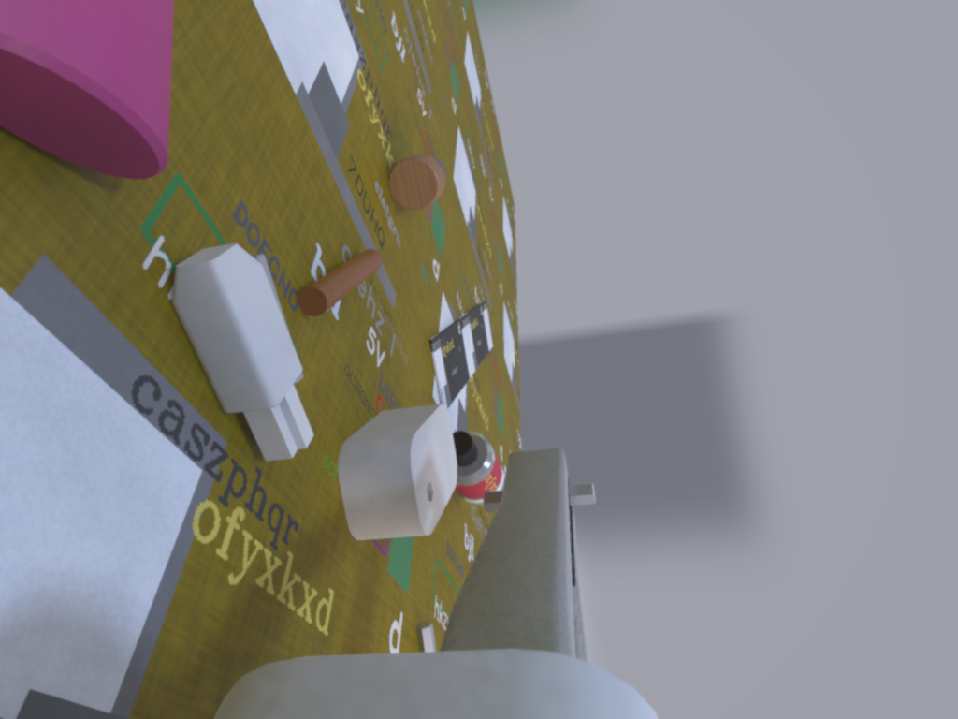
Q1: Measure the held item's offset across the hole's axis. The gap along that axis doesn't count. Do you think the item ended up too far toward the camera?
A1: Yes

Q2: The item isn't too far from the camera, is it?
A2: No, it isn't.

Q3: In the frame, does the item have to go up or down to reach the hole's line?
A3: It has to go up in the frame.

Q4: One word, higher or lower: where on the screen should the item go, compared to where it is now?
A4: higher

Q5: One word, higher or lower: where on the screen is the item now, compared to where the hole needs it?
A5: lower
